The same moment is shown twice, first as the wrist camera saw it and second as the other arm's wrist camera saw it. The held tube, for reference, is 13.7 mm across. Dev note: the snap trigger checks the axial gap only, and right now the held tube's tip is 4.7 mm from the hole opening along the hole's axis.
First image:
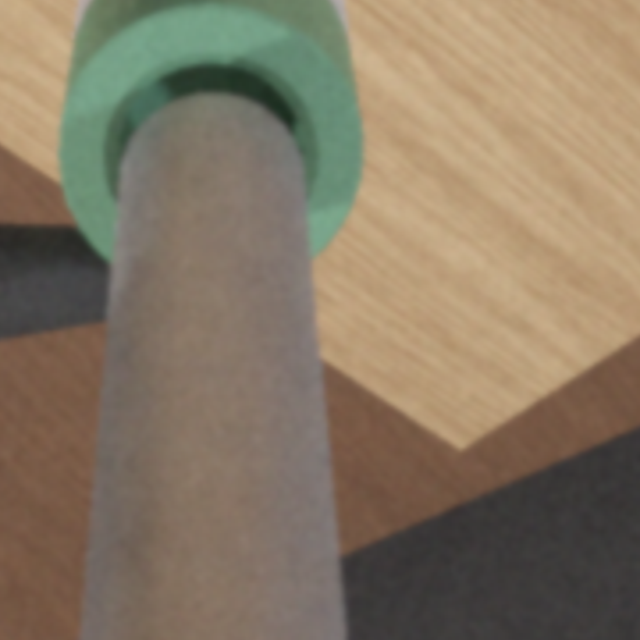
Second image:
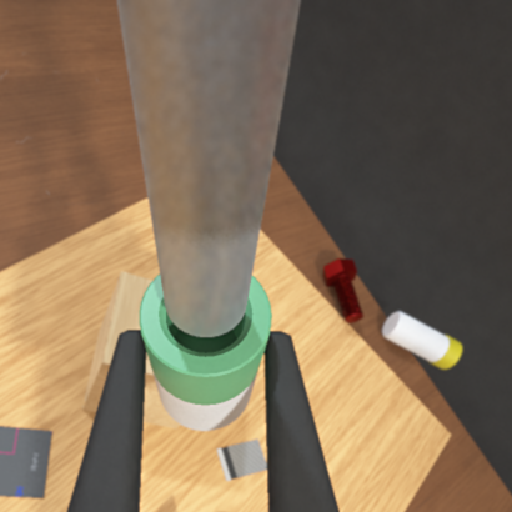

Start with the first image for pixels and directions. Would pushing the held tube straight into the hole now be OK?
Yes. It's lined up and straight, so guide it straight in.
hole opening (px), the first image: x=211, y=158
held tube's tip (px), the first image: x=212, y=182
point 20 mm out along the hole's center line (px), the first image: x=210, y=270
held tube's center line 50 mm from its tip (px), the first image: x=212, y=535
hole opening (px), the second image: x=205, y=313
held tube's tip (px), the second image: x=205, y=299
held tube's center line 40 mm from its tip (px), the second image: x=208, y=79
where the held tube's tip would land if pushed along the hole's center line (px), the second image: x=205, y=312
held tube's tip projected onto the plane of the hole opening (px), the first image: x=212, y=158
